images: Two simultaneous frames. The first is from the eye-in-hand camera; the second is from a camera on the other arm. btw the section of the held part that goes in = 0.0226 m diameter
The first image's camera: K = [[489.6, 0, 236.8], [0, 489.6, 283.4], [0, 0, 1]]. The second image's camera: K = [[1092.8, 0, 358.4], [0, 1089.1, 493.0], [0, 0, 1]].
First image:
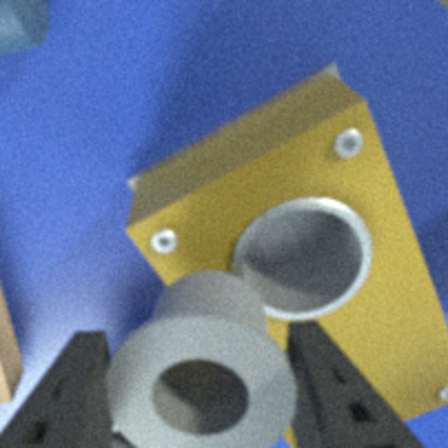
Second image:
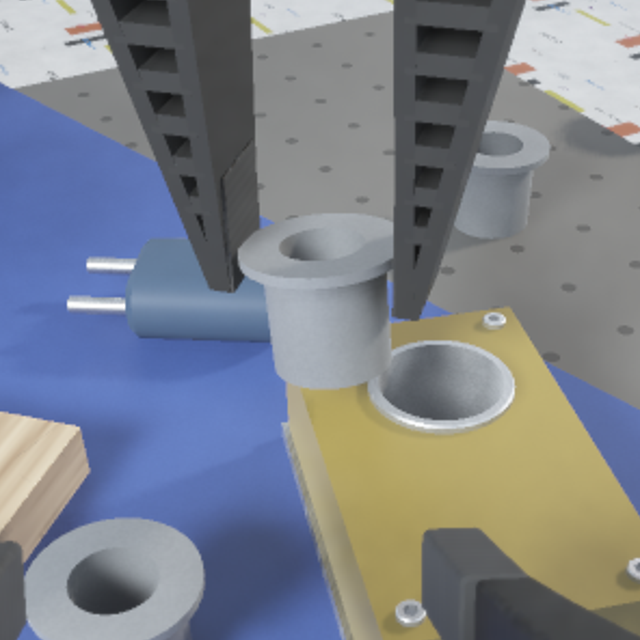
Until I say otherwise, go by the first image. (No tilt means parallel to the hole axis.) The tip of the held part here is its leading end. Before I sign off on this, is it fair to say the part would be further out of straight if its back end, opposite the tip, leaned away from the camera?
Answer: No
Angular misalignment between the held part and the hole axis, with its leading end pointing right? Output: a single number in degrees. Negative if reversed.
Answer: 5
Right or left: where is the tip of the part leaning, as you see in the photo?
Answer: right
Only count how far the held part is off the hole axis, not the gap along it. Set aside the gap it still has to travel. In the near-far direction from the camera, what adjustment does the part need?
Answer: Move it nearer the camera.
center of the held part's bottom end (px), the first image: (210, 321)
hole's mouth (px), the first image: (303, 264)
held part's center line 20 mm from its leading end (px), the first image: (202, 384)
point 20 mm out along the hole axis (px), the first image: (326, 325)
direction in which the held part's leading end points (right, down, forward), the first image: [0.02, -0.45, 0.89]
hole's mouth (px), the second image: (441, 380)
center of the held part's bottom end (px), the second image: (333, 360)
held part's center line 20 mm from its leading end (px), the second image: (323, 262)
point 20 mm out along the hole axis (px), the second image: (446, 294)
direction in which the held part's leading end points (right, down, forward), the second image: [0.07, 0.82, 0.57]
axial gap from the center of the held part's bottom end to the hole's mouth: 7.0 mm
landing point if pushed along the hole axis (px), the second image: (334, 389)
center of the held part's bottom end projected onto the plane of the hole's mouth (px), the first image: (209, 301)
